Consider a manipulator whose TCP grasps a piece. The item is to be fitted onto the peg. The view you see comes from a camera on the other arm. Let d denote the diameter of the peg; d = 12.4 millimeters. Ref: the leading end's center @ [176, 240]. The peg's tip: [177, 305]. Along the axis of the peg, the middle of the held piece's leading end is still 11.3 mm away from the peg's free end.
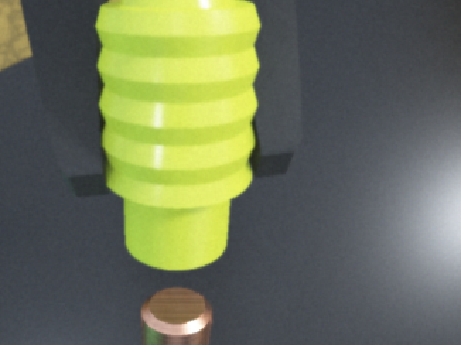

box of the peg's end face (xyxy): [148, 287, 205, 324]
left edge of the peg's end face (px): [148, 304]
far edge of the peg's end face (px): [177, 287]
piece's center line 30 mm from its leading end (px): [178, 65]
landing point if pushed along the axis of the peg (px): [174, 291]
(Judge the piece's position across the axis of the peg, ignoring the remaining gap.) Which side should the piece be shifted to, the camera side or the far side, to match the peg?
The camera side, 3.9 mm.
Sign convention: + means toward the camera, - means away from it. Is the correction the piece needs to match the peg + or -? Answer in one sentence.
The correction is +.
